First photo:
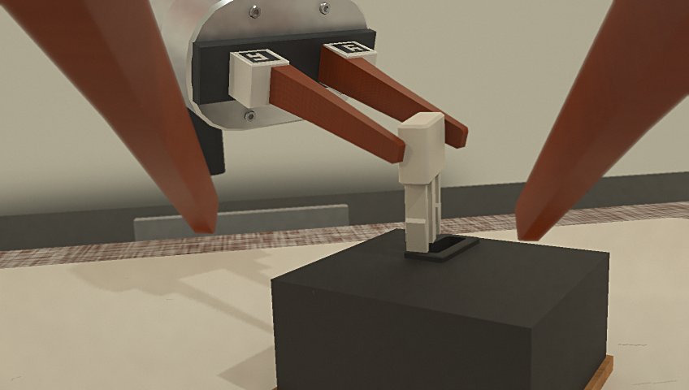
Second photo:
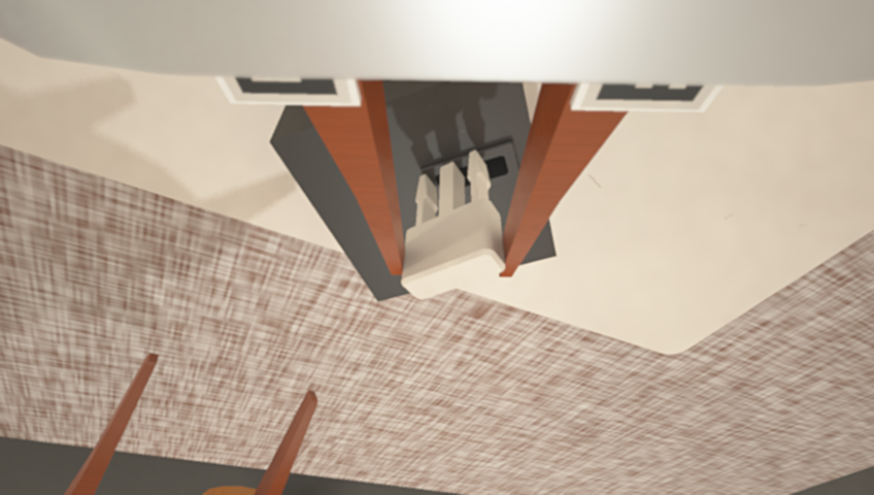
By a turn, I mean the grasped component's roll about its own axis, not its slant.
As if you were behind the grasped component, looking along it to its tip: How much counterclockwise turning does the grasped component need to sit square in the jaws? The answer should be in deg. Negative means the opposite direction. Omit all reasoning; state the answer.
-32
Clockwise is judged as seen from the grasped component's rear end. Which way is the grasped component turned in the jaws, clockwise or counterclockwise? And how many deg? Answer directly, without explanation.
counterclockwise, 32 degrees
